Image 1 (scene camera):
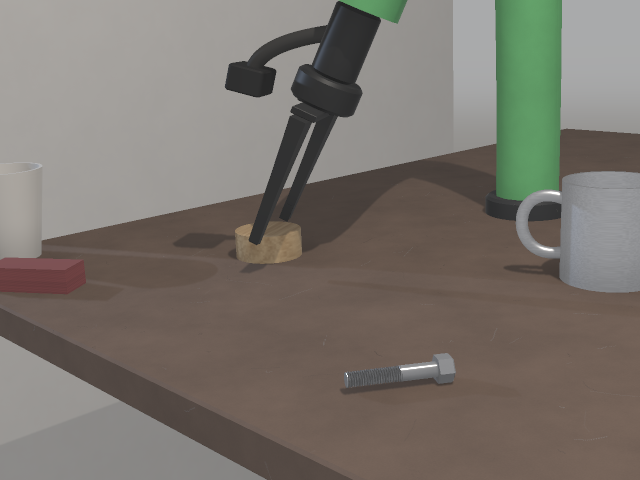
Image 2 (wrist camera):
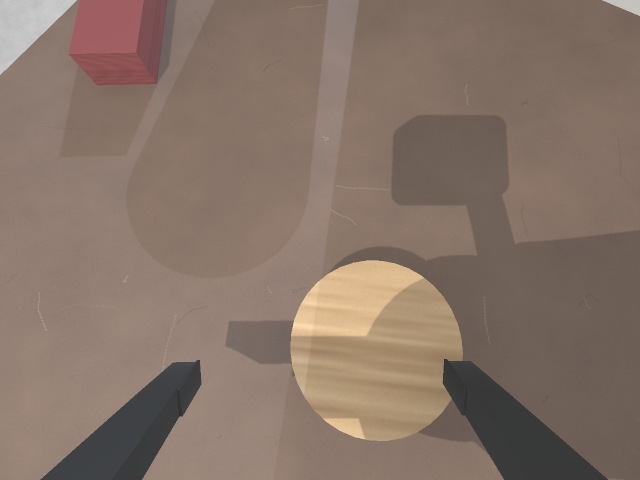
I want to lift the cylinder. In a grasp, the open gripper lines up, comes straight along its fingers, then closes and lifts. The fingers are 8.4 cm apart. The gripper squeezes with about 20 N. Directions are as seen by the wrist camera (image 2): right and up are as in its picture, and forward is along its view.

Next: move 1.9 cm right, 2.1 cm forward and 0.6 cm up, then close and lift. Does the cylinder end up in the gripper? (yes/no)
yes

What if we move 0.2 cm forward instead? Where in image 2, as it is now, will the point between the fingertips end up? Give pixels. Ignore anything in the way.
(321, 368)

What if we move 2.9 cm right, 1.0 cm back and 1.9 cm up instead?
(412, 324)

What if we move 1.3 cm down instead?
(321, 410)
